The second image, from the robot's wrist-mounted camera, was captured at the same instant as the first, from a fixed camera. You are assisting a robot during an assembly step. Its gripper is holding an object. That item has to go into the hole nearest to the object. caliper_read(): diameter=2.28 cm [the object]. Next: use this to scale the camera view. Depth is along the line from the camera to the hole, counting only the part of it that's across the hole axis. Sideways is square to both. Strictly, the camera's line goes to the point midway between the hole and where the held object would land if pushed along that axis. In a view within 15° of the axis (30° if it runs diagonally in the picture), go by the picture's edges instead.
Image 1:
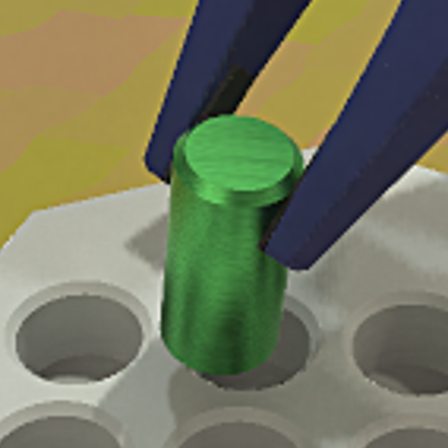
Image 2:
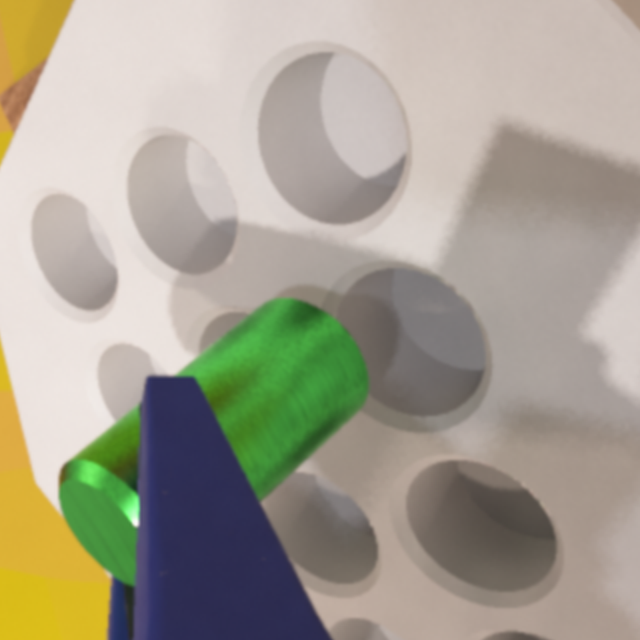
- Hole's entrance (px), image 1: x=246, y=336
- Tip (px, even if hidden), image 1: x=219, y=335
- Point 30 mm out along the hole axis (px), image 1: x=245, y=219
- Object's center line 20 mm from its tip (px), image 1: x=227, y=262
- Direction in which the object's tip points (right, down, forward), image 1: [-0.08, 0.73, 0.67]
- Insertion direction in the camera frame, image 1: [0.01, 0.79, 0.61]
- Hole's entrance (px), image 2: x=399, y=349
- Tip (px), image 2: x=313, y=354
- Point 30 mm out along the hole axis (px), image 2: x=283, y=440
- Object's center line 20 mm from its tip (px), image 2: x=231, y=425
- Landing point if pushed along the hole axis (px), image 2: x=344, y=332
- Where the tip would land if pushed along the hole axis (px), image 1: x=219, y=367

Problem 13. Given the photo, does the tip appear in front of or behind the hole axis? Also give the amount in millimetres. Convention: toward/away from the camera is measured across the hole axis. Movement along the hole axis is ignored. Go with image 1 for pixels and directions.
In front, 8.2 mm

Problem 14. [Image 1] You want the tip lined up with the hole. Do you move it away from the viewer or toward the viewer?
Away

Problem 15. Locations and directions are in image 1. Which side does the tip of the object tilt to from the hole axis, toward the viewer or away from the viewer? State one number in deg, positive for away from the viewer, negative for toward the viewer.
5

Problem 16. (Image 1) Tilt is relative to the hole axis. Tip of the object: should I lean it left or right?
Right.

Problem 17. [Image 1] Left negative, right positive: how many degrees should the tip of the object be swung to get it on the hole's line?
5°
